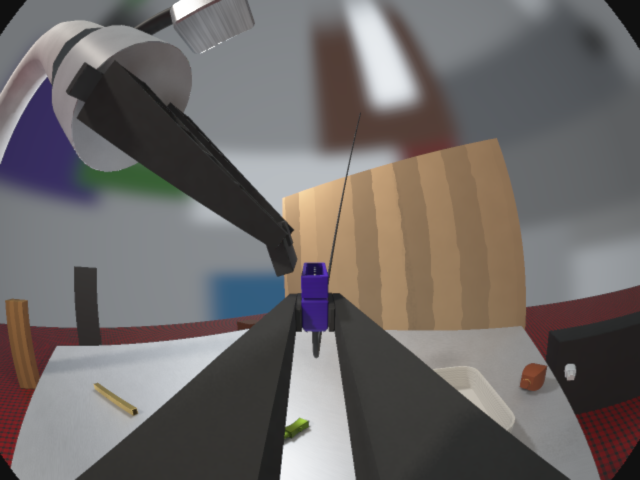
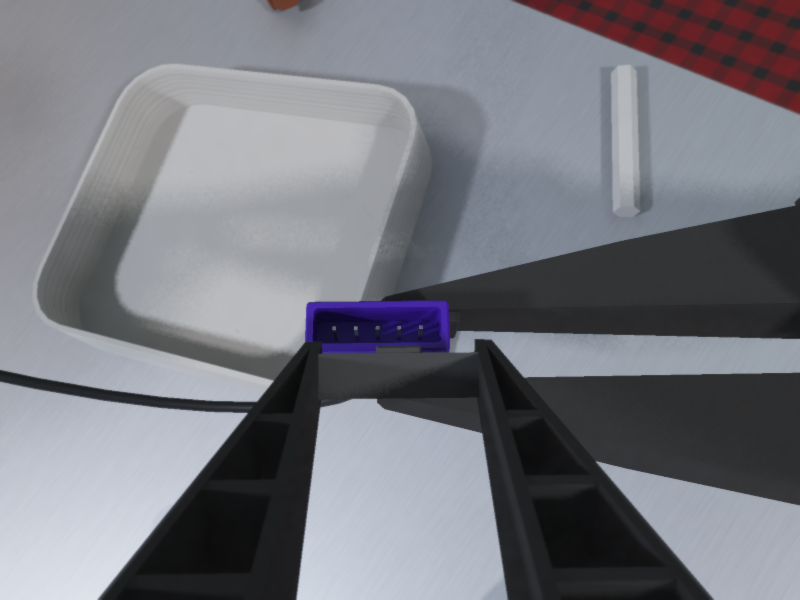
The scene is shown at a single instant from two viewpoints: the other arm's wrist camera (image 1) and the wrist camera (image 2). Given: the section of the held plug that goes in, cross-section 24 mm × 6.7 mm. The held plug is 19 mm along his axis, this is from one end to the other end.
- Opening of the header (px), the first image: [314, 268]
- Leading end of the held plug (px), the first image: [288, 267]
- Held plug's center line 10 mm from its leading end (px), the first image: [280, 244]
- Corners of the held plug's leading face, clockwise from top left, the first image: [284, 263], [297, 259], [293, 272], [276, 277]
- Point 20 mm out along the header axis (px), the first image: [314, 221]
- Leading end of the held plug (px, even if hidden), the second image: [397, 376]
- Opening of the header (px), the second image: [377, 324]
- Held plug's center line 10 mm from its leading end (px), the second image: [397, 376]
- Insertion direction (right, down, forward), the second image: [0.00, 0.40, 0.92]
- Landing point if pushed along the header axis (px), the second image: [397, 378]
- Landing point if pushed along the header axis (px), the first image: [288, 270]
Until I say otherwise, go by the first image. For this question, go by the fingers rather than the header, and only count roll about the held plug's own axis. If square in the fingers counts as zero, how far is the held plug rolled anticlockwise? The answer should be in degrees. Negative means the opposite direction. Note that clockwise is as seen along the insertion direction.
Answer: -0.2
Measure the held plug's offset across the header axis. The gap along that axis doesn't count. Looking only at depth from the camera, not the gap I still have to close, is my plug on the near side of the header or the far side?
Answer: It's on the near side.
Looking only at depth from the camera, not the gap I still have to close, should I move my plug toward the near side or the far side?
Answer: Toward the far side.
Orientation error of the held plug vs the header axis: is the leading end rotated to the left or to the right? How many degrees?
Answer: 17.1 deg right
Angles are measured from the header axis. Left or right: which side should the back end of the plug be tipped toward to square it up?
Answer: Right
